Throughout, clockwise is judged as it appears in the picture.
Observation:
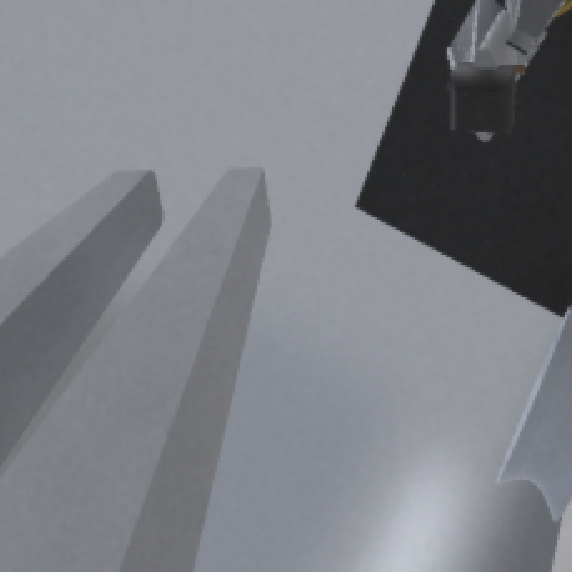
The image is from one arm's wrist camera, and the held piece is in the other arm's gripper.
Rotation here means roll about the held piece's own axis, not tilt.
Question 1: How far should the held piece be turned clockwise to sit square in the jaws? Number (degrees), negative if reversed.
+30
